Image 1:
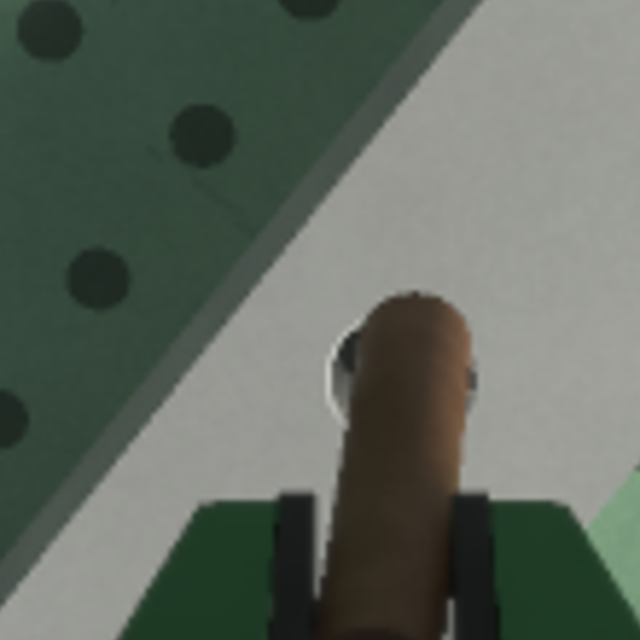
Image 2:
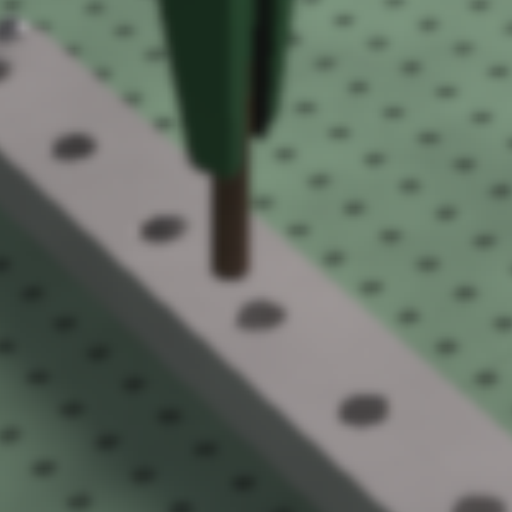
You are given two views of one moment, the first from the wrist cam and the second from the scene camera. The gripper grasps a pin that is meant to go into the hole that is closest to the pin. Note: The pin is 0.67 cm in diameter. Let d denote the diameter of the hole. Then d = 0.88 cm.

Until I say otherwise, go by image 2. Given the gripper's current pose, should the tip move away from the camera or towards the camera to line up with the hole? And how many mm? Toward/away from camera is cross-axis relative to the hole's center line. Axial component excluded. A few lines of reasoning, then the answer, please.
Image 2: tip at [229, 269], hole at [258, 315]
Image 1: tip at [415, 343], hole at [400, 381]
Let g be the gap along the axis, d the offset away from image 2's camera, and s the offset to the right in image 2
s ≈ -3.9 mm
In image 2 it looks 7.9 mm out along the axis: 0.85 g + 0.53 d = 7.9
In image 1 it looks 0.9 mm across the axis (right is positive): 0.9 d + 0.43 s = 0.9
Solving: g = 7.5 mm, d = 2.9 mm
=> 2.9 mm towards
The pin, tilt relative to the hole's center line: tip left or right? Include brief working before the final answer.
Tip at [229, 269]
10 mm back along its center line: [229, 219]
If it were straight, that would be at [223, 216]
The difference has a component of 6.0 px right
At about 6.12 px/mm, that's 6.0 / 6.12 = 1.0 mm
Its back end leans asin(1.0 / 10) = 6° that way, so its tip points left
=> left
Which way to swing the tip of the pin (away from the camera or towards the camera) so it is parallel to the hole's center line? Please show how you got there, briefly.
If it were straight, the pin would be seen about 59° from end-on
It's seen about 52° from end-on
Its back end leans 59 - 52 = 7° towards the camera, so its tip points away from the camera
=> towards
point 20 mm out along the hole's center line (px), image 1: [402, 488]
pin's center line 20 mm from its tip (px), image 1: [396, 499]
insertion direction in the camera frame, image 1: [0.00, -0.28, 0.96]
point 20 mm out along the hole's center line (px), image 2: [246, 209]
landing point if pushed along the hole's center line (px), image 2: [234, 308]
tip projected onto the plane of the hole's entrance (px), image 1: [414, 307]
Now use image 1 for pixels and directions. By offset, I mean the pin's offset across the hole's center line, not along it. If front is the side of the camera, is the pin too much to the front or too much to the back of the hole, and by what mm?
Too much to the front, 4.8 mm.
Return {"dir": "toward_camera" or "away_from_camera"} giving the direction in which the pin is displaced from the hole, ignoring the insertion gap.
{"dir": "toward_camera"}
